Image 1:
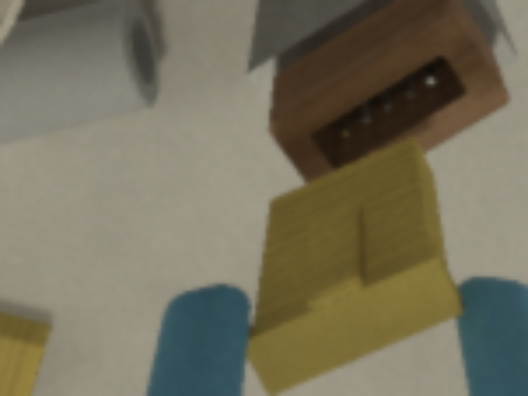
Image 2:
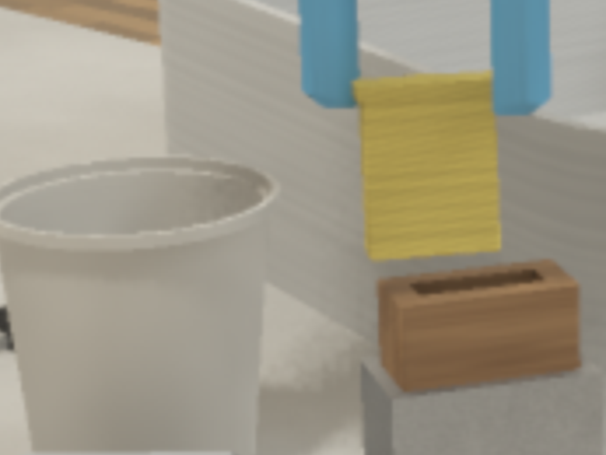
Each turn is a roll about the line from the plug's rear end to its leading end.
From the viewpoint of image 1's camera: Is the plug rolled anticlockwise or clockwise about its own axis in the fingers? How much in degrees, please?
25° anticlockwise
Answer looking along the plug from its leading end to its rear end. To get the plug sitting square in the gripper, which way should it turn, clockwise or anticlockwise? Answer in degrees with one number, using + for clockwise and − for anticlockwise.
-25
